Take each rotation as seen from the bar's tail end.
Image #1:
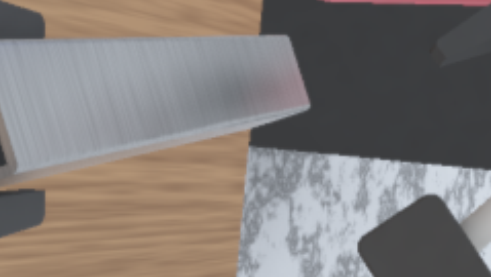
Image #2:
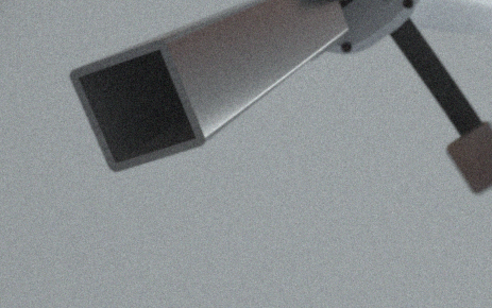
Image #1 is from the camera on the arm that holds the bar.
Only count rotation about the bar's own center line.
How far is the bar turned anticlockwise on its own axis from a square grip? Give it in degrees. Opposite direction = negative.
17
